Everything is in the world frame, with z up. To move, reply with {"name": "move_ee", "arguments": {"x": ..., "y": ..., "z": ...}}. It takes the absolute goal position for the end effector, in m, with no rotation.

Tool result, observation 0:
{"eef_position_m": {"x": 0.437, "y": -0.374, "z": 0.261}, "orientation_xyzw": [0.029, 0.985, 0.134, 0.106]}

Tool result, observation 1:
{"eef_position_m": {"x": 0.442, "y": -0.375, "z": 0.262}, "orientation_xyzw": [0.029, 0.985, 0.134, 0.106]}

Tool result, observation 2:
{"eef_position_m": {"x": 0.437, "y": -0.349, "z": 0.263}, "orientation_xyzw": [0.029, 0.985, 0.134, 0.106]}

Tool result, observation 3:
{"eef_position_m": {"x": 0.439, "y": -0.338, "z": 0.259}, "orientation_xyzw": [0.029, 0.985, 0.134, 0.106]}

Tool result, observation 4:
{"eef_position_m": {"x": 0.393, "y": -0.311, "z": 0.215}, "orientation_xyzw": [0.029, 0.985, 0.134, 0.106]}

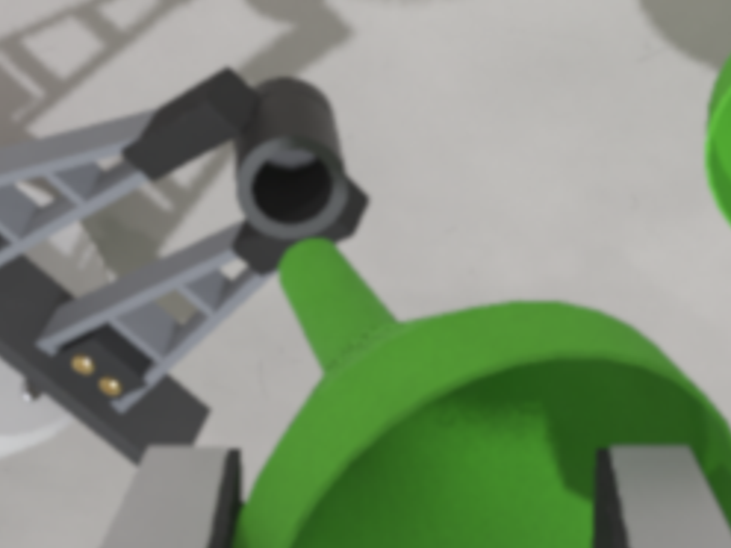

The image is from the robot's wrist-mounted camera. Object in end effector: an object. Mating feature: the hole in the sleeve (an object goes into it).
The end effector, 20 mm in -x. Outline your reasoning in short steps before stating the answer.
Now at {"x": 0.393, "y": -0.311, "z": 0.215}
Move by {"x": -0.020, "y": 0.000, "z": 0.000}
x: 0.393 - 0.020 = 0.373
y: -0.311 + 0.000 = -0.311
z: 0.215 + 0.000 = 0.215
So: {"name": "move_ee", "arguments": {"x": 0.373, "y": -0.311, "z": 0.215}}
